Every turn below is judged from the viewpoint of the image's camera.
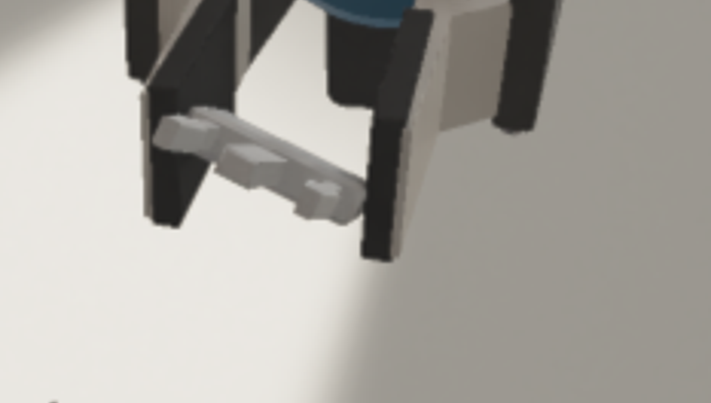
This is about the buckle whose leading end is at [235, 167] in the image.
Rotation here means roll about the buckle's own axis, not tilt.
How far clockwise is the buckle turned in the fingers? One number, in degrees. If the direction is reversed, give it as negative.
18.0
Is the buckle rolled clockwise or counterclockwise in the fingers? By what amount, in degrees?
clockwise, 18.0°
